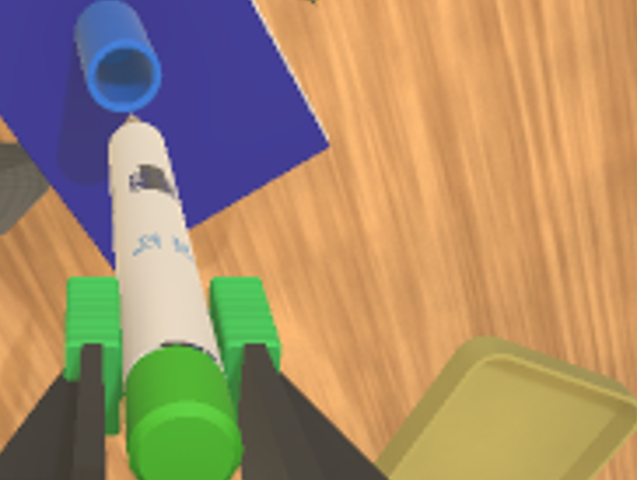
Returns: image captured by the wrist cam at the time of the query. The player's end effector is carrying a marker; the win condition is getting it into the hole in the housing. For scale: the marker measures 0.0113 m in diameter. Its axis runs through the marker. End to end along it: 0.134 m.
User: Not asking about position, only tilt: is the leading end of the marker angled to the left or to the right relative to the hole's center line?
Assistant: right
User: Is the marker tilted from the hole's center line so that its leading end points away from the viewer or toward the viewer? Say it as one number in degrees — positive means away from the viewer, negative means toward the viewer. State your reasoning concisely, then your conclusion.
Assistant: Leading end at (131, 116)
50 mm back along its center line: (142, 185)
If it were straight, that would be at (167, 219)
The difference has a component of 38.7 px toward the viewer
At about 4.93 px/mm, that's 38.7 / 4.93 = 7.8 mm
Its tail end leans asin(7.8 / 50) = 9° that way, so its leading end points away from the viewer
Answer: 9
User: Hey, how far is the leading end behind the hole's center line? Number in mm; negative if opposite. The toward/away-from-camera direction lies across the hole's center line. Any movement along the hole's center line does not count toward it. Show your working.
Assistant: Leading end at (131, 116), hole at (124, 77)
Gap along the axis ≈ 14.2 mm
Pushed straight in, it lands at (123, 94)
Its miss has a component of 15.5 px away from the viewer
Scale that way ≈ 3.98 px/mm
Offset = 15.5 / 3.98 = 3.9 mm
Answer: 3.9
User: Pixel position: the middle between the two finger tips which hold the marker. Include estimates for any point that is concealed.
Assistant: (162, 320)
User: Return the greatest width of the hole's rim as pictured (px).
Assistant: 58
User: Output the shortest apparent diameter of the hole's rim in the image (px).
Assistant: 54
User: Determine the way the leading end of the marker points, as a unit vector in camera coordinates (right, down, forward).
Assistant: [0.00, -0.38, 0.93]
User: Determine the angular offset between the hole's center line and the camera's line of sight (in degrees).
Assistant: 21
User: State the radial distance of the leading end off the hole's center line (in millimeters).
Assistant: 4.2
